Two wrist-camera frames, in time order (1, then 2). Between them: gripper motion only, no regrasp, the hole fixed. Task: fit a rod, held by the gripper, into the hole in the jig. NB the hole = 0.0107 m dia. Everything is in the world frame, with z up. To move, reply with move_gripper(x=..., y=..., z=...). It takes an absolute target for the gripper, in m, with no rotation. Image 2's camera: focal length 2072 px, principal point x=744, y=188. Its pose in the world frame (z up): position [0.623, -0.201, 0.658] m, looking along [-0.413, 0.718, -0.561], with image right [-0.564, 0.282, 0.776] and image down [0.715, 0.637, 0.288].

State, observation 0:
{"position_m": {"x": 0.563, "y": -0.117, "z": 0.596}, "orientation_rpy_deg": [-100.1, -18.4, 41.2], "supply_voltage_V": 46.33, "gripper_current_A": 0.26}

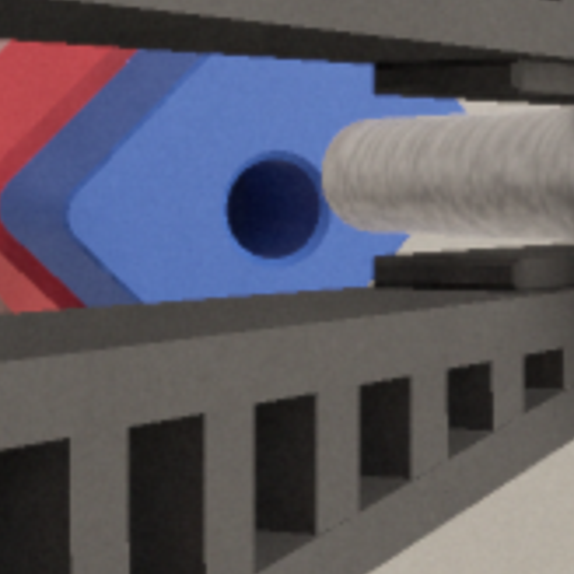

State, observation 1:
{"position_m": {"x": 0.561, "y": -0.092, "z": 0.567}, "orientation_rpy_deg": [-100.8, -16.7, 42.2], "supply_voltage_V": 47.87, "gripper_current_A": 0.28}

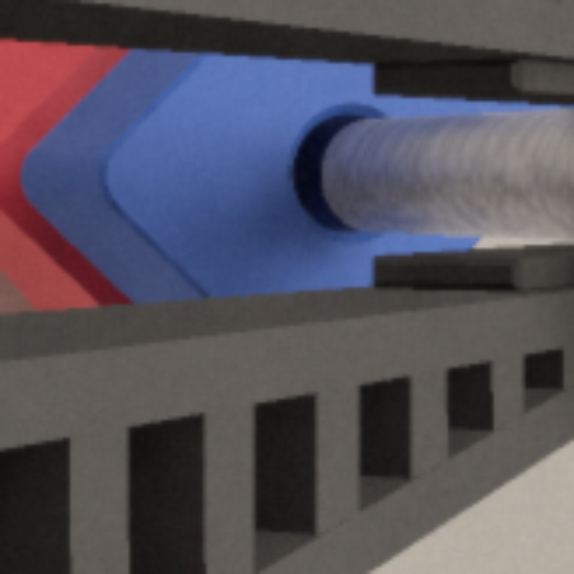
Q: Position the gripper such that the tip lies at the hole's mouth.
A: move_gripper(x=0.561, y=-0.091, z=0.564)
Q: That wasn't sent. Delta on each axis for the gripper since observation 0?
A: {"x": -0.002, "y": 0.025, "z": -0.029}
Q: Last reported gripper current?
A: 0.28 A
